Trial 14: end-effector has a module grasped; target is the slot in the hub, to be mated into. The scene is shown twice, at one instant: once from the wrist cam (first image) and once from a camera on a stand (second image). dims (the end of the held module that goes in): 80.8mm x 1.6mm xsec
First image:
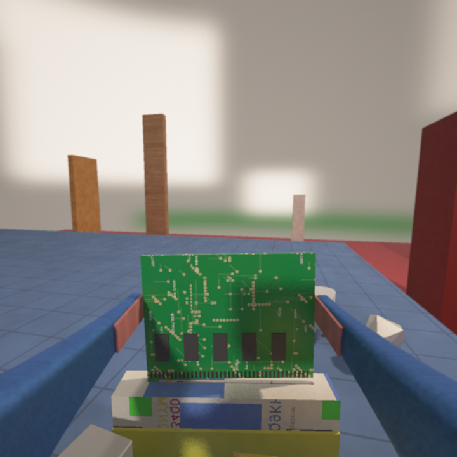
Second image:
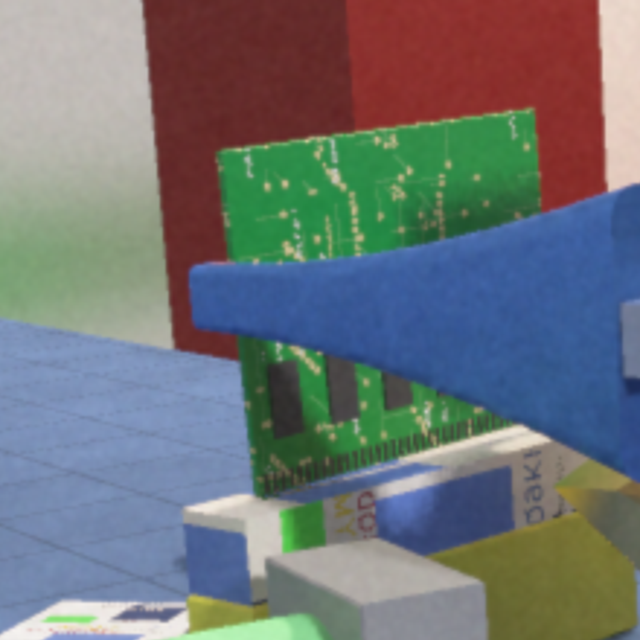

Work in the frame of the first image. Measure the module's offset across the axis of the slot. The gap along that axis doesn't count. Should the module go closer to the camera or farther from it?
Closer
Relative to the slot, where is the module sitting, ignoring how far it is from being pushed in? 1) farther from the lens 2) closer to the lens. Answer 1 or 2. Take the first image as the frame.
1
